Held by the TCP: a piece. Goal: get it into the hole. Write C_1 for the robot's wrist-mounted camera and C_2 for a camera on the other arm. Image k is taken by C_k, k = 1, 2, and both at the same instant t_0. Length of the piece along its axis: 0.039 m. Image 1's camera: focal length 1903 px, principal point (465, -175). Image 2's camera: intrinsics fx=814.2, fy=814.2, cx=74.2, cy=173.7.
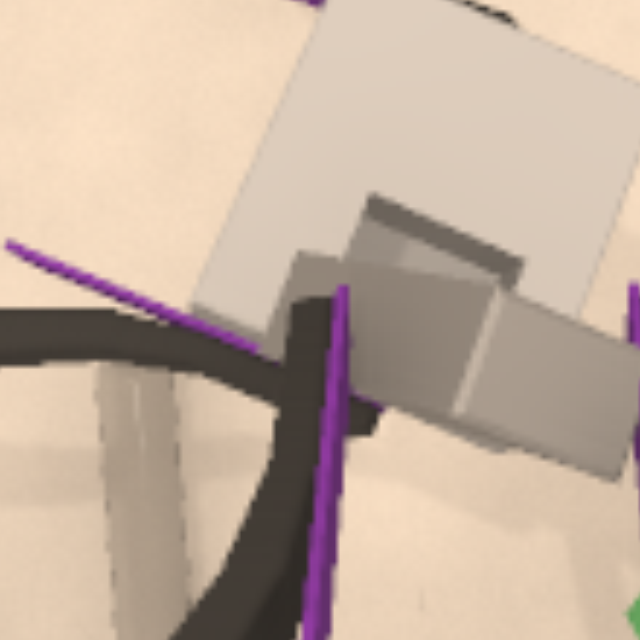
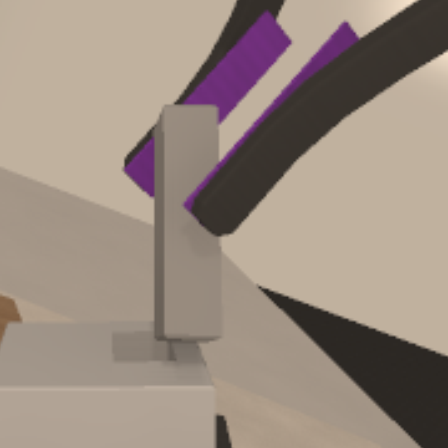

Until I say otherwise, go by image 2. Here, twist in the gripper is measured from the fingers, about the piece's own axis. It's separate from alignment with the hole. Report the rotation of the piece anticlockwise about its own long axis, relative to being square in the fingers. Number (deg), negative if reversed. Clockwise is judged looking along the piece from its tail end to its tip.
-23
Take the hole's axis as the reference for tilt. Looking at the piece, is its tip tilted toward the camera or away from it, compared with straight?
toward
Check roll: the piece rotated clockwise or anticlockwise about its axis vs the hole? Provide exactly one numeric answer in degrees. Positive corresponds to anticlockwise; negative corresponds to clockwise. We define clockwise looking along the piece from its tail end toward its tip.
3
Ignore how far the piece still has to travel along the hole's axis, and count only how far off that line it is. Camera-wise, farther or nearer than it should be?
Nearer
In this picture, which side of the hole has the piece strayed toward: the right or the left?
It has strayed toward the right.
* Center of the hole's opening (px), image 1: (426, 280)
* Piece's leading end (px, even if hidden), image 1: (345, 330)
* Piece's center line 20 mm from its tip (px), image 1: (443, 355)
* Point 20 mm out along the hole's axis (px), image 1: (455, 256)
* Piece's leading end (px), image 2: (186, 340)
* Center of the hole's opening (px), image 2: (142, 345)
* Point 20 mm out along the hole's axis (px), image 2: (141, 232)
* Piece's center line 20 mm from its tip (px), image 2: (185, 221)
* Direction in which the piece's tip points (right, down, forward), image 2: [-0.02, 0.97, -0.23]
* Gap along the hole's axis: 2.6 mm
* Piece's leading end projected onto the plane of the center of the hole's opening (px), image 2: (186, 355)
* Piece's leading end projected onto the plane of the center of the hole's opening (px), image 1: (342, 332)
